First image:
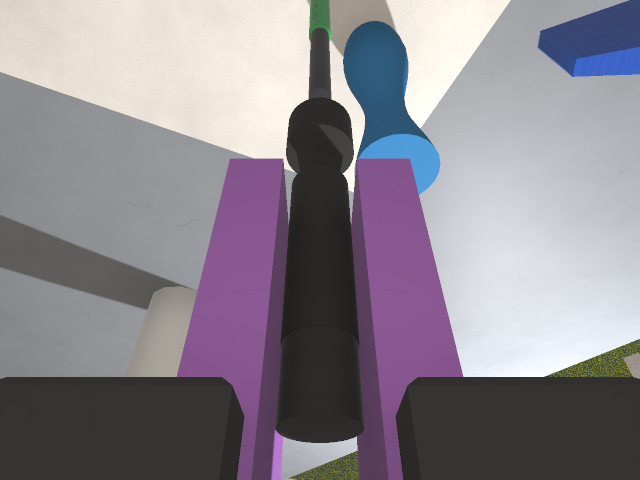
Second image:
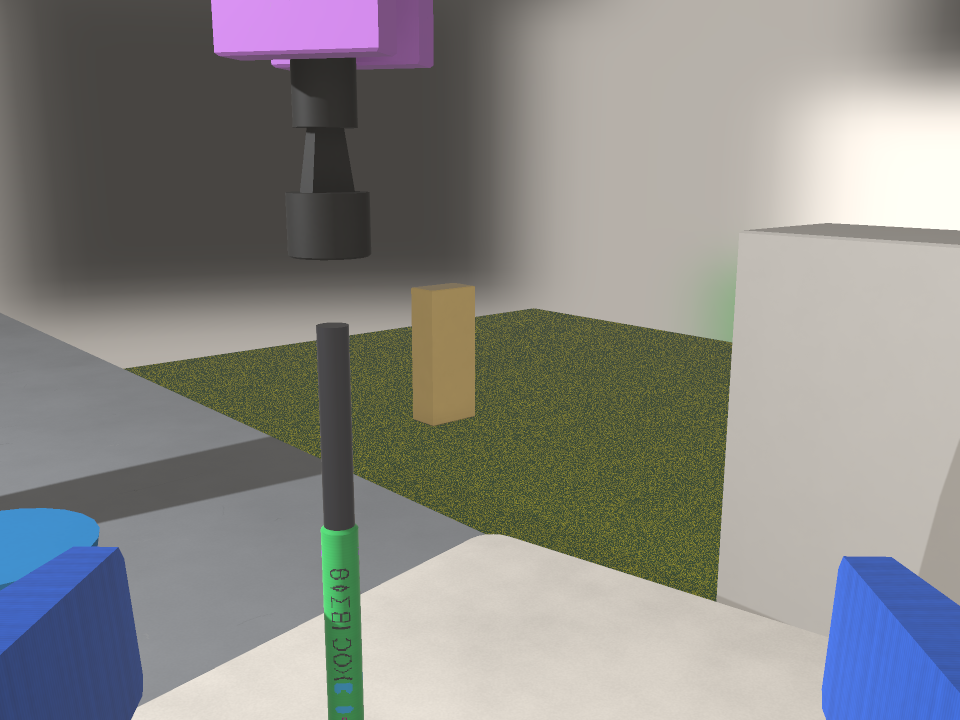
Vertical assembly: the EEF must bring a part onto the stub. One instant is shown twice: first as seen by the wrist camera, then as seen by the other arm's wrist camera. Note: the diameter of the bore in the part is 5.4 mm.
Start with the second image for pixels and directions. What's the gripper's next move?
It's lined up and straight, so slide it straight on.
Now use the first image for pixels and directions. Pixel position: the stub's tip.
(319, 98)
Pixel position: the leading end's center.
(319, 125)
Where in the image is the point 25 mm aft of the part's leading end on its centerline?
(319, 212)
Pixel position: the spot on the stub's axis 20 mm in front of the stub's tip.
(319, 153)
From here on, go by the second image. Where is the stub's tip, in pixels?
(332, 325)
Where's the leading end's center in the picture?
(330, 256)
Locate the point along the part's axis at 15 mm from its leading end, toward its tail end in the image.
(326, 155)
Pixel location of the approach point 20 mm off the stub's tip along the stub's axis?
(327, 194)
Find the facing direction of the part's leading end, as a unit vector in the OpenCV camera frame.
[0.00, 0.98, 0.22]
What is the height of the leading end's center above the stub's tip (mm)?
11
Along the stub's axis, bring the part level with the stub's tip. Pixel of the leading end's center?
(332, 325)
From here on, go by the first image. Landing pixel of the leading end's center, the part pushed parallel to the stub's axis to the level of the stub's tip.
(319, 98)
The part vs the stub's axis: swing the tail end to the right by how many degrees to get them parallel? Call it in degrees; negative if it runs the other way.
0.0
